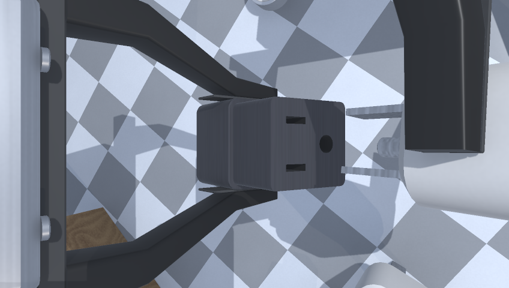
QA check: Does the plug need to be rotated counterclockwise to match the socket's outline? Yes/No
Yes
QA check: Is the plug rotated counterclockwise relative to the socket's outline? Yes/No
No
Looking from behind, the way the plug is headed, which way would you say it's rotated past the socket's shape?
Clockwise.
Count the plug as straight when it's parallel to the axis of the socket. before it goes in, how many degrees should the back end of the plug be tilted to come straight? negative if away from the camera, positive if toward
+3°
